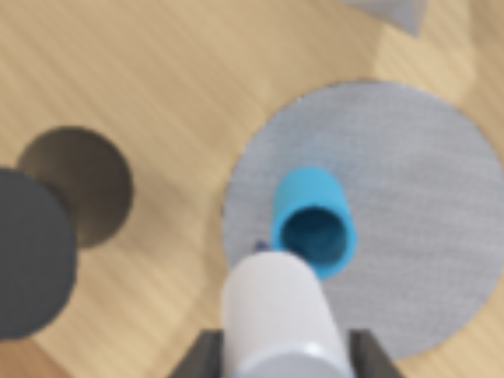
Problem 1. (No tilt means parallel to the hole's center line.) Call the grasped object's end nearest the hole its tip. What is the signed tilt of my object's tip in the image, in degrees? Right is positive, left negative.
-5°

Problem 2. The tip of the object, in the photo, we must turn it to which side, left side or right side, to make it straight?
right

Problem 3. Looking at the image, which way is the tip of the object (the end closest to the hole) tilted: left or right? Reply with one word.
left

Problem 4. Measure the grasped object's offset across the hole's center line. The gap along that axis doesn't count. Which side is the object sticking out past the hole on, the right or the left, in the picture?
left

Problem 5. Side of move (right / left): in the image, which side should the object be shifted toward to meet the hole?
Right

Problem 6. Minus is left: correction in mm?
11.9 mm
